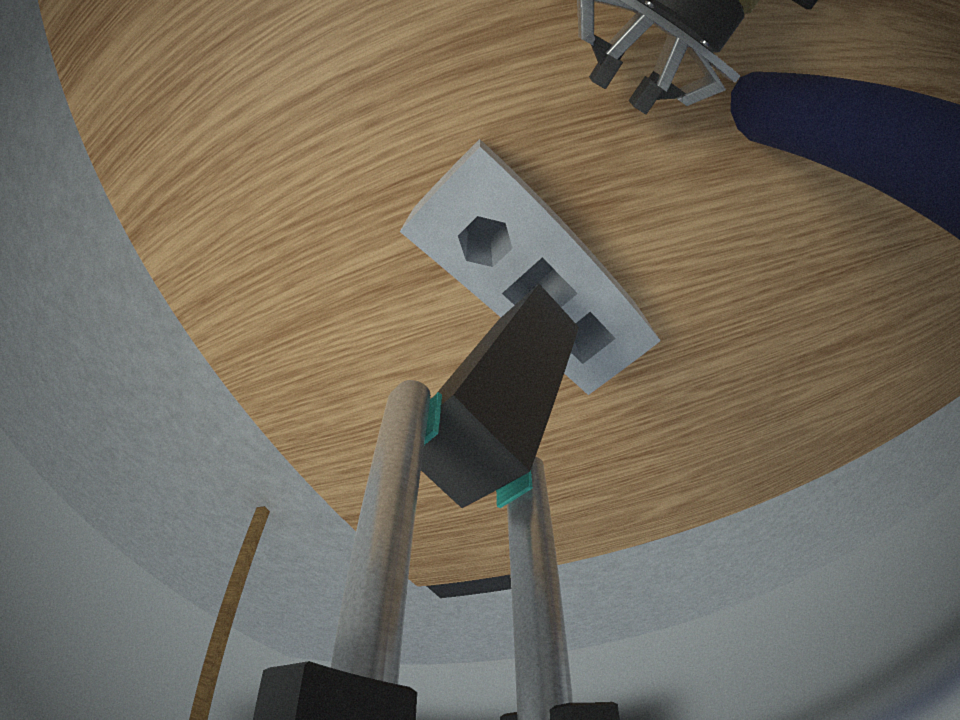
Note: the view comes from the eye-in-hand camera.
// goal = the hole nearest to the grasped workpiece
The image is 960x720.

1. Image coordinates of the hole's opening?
(540,293)
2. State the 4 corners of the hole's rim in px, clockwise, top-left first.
(501,293), (542,257), (577,293), (538,326)
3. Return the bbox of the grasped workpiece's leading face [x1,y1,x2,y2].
[500, 284, 577, 357]
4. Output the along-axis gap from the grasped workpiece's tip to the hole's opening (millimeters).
28.1 mm
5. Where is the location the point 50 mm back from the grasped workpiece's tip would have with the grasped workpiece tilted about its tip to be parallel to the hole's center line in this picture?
(550,372)
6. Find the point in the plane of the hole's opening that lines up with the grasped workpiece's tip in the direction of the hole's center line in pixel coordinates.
(533,301)
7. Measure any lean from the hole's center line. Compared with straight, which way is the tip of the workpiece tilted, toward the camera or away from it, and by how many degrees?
Away from the camera, 14.0°
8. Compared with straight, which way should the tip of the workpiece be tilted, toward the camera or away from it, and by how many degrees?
Toward the camera, 14.0°
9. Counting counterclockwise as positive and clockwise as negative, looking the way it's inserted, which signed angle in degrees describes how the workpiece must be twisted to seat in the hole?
-2.3°
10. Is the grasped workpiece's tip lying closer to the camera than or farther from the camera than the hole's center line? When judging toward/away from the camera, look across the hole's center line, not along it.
farther
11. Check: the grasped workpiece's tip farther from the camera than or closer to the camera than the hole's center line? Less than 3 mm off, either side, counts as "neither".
farther
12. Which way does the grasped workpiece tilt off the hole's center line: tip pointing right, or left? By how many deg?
right, 15.7 deg
